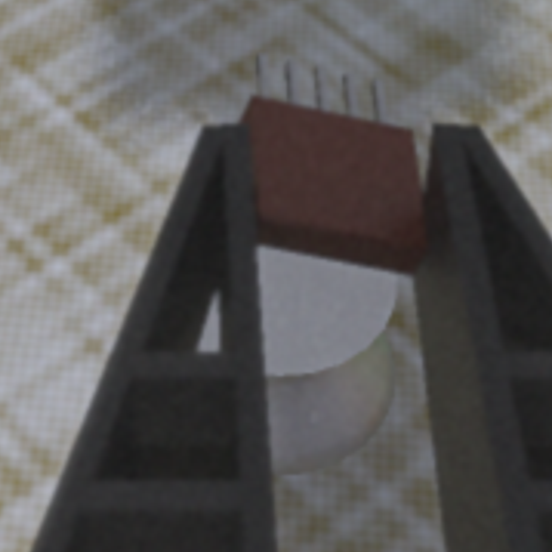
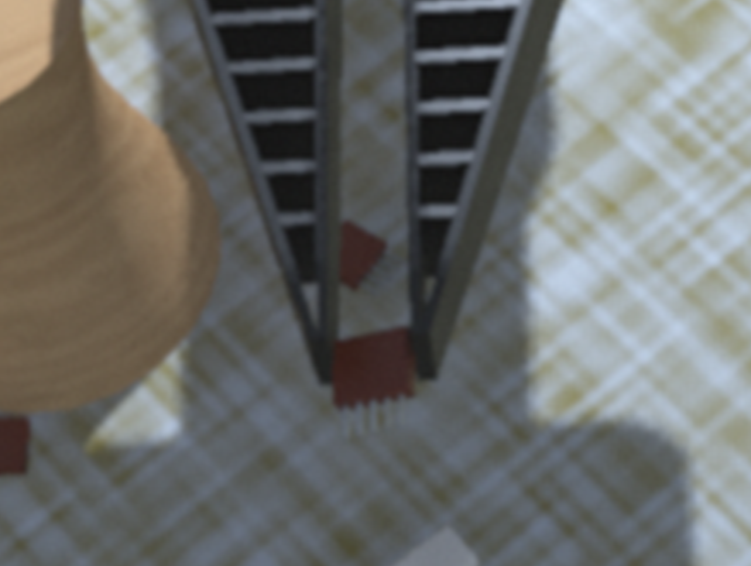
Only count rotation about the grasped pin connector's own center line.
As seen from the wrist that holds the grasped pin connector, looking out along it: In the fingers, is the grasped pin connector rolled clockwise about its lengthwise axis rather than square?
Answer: Yes
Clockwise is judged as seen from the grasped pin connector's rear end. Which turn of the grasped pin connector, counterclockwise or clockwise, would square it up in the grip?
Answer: Counterclockwise
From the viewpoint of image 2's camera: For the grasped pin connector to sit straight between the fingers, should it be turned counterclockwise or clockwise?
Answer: Clockwise
